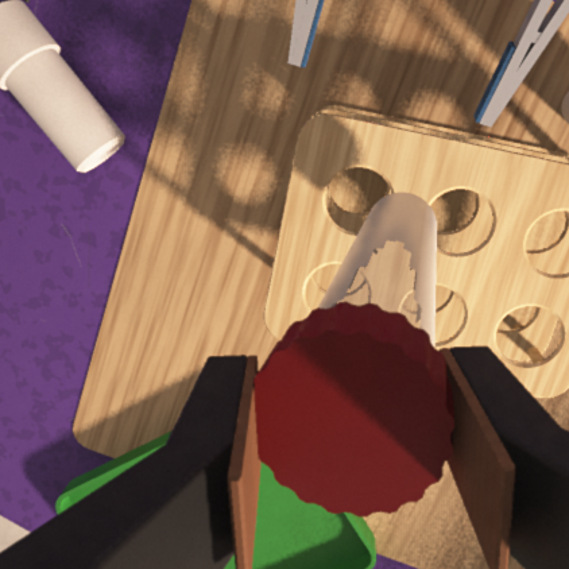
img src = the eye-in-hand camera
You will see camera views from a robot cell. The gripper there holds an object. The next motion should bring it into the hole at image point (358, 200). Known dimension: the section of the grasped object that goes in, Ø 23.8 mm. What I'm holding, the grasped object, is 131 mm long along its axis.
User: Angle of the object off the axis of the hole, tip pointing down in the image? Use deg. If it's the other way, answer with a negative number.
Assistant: 1.0
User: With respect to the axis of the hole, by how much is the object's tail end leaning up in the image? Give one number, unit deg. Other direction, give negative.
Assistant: 1.0
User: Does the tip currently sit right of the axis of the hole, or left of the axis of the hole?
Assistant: Right
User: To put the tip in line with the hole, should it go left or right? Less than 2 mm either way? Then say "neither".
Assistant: Left
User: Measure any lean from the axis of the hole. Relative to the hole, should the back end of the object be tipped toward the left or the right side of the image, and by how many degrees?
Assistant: Toward the right side, 7.4 degrees
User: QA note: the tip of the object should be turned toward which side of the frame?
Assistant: Left
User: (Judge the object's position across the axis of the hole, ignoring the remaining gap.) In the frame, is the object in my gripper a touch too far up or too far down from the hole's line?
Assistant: down
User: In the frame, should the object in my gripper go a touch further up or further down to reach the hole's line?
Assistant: up
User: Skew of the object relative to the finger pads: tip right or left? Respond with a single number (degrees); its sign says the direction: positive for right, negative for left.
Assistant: 12.9
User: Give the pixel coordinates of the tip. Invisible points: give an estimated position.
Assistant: (401, 225)
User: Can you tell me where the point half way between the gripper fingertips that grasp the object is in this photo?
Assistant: (348, 395)
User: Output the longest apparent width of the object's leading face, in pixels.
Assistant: 63
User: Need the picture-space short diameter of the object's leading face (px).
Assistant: 60
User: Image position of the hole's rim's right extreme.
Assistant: (392, 201)
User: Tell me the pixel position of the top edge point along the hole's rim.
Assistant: (359, 167)
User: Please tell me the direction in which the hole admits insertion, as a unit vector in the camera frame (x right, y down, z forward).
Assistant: [0.09, -0.29, 0.95]
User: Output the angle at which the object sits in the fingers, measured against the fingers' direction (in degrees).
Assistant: 13.0
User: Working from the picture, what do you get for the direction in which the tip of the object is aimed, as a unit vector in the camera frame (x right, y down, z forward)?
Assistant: [0.21, -0.27, 0.94]
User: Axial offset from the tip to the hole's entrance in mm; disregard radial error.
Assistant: Hard to tell when looking along the axis: probably 2 to 26 mm. A side view would help.
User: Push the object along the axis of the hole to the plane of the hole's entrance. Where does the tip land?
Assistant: (399, 217)
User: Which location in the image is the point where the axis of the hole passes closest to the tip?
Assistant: (358, 208)
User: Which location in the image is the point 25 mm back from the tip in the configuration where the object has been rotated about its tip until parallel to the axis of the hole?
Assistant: (407, 245)
